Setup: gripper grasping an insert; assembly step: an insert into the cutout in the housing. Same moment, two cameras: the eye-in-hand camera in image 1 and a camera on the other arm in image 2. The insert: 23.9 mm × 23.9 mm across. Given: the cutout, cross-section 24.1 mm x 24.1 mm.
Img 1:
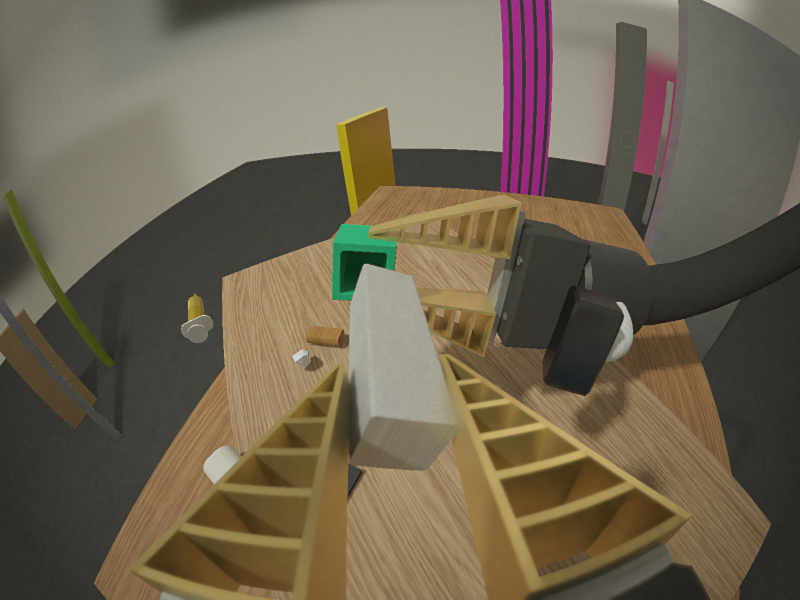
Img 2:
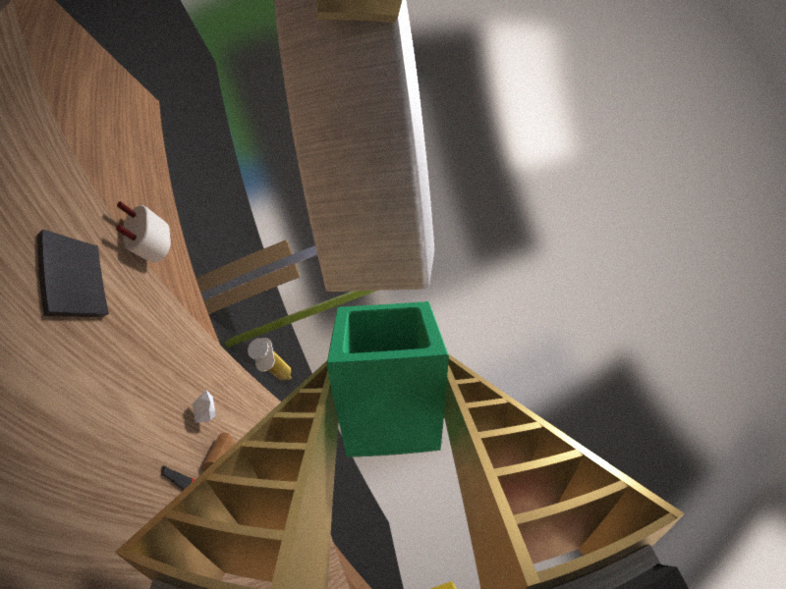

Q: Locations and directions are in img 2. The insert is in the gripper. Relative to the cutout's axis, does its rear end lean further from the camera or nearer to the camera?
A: nearer
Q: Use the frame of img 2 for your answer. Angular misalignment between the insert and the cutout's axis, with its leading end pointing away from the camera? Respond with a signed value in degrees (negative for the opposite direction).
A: 4
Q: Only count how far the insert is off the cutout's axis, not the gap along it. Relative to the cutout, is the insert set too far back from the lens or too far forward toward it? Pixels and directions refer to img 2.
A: Too far forward toward the lens, 9 mm.
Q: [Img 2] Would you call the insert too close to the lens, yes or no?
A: Yes
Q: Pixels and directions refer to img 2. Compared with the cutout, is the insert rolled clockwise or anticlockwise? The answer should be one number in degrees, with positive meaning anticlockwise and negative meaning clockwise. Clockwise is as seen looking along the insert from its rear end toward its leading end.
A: -14
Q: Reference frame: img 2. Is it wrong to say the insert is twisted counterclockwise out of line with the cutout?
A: Yes
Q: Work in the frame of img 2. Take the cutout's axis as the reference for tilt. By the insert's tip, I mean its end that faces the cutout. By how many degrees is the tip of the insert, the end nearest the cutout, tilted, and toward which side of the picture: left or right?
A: 5° to the right
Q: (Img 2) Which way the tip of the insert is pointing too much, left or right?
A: It points too much to the right.
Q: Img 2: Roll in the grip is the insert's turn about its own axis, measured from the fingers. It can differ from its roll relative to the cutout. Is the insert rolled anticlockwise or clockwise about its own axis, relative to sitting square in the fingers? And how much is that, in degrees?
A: clockwise, 23°
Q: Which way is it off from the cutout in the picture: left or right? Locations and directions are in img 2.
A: Right
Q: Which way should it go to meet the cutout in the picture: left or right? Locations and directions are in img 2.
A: Left
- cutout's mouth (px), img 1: [363, 273]
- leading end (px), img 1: [381, 292]
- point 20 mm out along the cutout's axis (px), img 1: [361, 289]
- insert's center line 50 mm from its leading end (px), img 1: [391, 366]
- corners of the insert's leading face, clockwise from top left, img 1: [363, 263], [414, 276], [397, 318], [349, 307]
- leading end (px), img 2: [384, 267]
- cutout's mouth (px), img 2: [385, 327]
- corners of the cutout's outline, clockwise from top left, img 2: [348, 311], [418, 307], [430, 347], [343, 352]
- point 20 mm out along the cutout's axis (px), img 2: [381, 266]
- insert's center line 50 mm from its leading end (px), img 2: [354, 60]
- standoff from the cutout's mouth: 23 mm
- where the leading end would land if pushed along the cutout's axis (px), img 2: [388, 344]
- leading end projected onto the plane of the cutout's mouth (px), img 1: [380, 273]
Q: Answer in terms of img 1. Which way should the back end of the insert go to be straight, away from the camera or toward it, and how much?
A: Toward the camera, 5 degrees.
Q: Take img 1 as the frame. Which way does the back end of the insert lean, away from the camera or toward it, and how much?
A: Away from the camera, 5 degrees.
